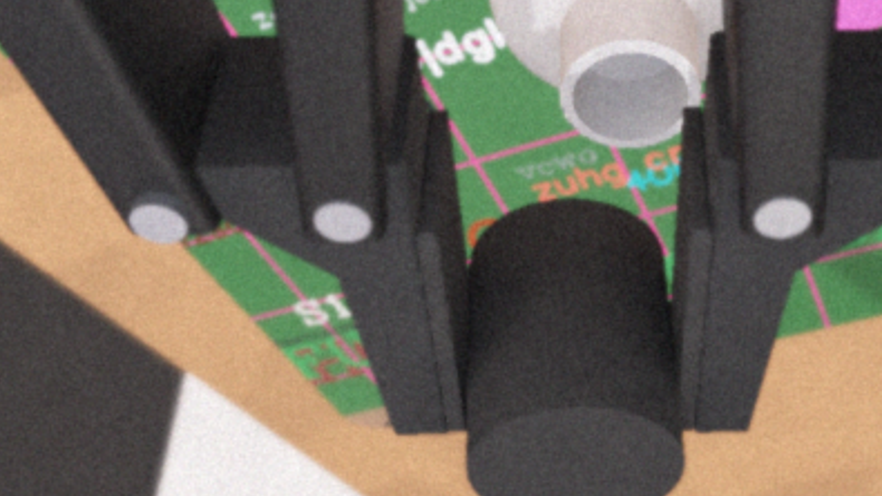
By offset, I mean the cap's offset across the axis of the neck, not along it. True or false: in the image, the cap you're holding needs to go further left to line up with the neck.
False
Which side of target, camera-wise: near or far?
Far.
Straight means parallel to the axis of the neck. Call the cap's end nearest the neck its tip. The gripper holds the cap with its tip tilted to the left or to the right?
The tip is tilted to the left.
